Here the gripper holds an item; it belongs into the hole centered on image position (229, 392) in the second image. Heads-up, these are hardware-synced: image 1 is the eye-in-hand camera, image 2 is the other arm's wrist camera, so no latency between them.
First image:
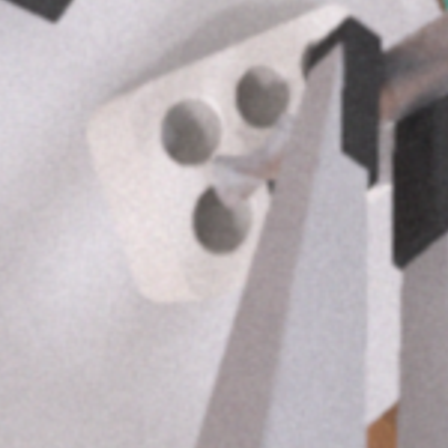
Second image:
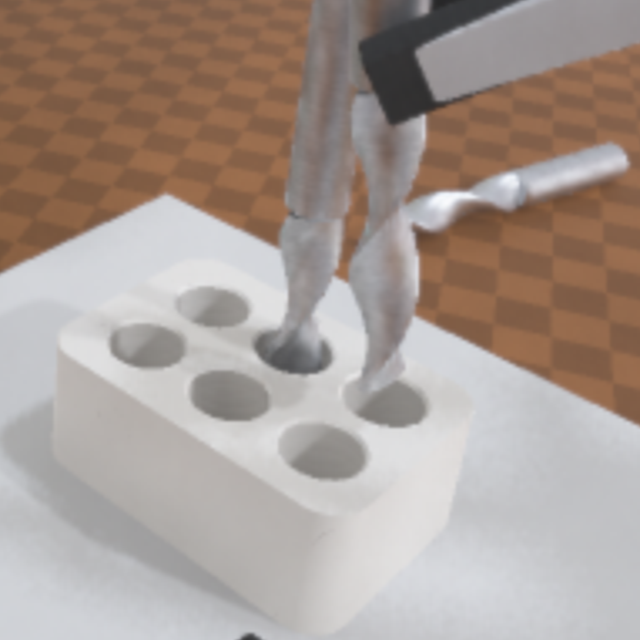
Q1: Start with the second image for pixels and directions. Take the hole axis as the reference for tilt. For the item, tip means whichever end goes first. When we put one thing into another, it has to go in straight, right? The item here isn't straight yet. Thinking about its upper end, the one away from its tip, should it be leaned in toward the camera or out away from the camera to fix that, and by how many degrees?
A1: Out away from the camera, 4 degrees.
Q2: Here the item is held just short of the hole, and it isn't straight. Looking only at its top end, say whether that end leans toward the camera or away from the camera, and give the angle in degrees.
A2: Toward the camera, 4°
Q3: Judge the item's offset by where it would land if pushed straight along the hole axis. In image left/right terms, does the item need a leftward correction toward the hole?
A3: Yes
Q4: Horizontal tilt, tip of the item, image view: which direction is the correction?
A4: Left
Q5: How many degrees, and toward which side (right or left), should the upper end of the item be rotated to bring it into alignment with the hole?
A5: 8° to the right
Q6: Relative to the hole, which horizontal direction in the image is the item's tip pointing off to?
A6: Right
